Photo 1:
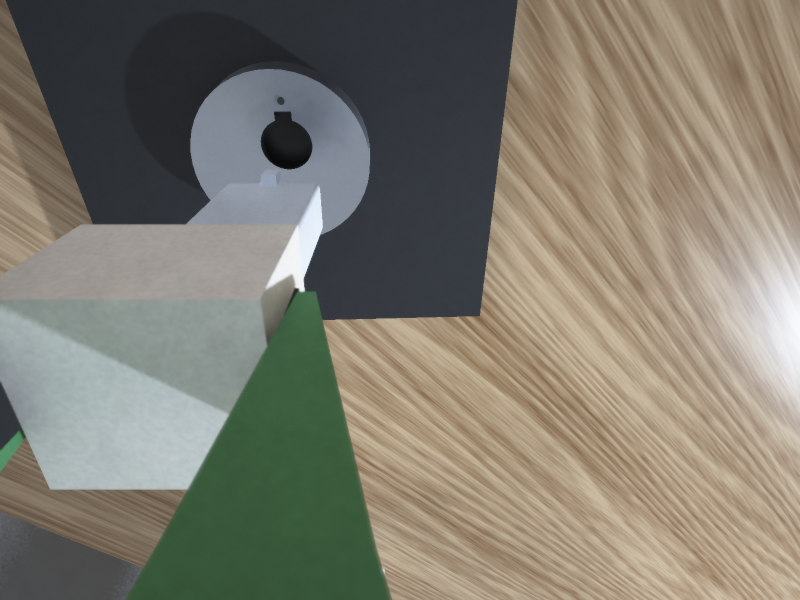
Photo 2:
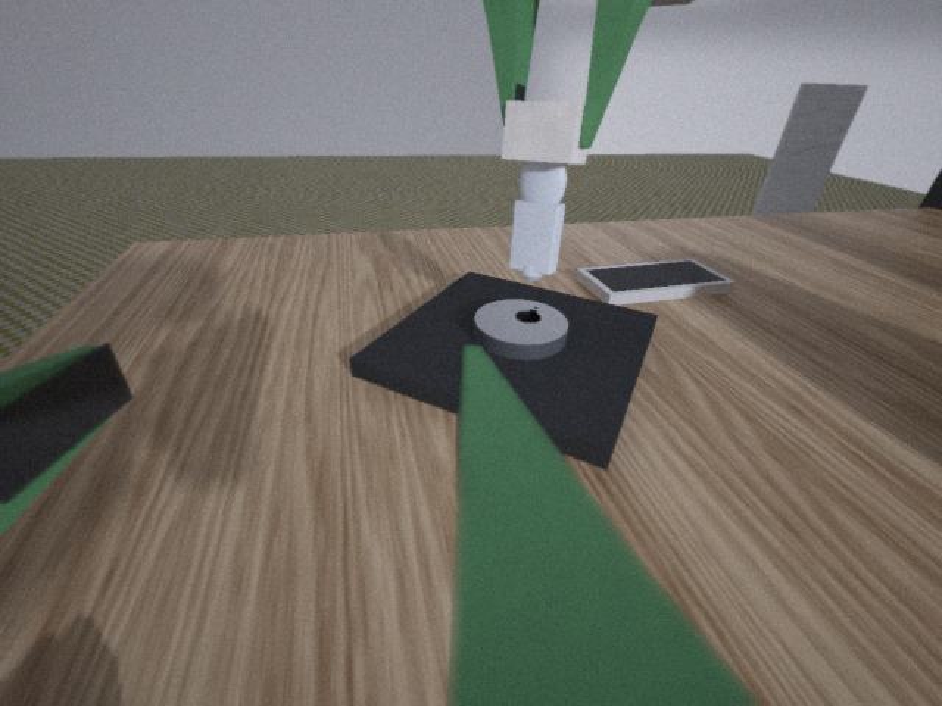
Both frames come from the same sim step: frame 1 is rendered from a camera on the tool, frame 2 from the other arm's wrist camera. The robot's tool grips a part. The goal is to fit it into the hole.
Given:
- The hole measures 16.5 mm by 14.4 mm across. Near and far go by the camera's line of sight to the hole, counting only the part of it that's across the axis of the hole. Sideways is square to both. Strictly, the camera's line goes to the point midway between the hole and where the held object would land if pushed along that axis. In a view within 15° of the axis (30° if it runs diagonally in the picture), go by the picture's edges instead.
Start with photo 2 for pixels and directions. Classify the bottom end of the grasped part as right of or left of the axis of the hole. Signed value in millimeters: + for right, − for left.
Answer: -1
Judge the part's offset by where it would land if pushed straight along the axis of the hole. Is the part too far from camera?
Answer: No
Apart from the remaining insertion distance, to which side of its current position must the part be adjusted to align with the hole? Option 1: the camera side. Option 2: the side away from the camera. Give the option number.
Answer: 2
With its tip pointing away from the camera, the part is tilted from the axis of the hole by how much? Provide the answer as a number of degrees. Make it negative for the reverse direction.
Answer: -8
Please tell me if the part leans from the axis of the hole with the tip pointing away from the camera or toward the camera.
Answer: Toward
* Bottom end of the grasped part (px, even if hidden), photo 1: [280, 200]
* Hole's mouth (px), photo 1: [286, 145]
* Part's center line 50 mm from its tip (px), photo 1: [218, 293]
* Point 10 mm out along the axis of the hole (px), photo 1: [281, 158]
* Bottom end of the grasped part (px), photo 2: [531, 279]
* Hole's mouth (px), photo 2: [528, 316]
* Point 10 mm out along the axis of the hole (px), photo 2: [530, 300]
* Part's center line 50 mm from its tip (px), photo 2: [543, 174]
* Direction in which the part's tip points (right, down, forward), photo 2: [-0.06, 0.90, 0.42]
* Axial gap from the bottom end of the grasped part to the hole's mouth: 25 mm
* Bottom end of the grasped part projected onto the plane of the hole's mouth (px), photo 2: [526, 321]
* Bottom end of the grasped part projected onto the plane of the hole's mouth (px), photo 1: [292, 163]
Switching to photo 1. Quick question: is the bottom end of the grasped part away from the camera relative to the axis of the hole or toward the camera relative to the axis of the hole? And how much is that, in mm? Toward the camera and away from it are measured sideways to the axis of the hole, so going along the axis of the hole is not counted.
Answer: Away, 5 mm
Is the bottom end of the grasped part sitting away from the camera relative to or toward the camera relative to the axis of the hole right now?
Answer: Away
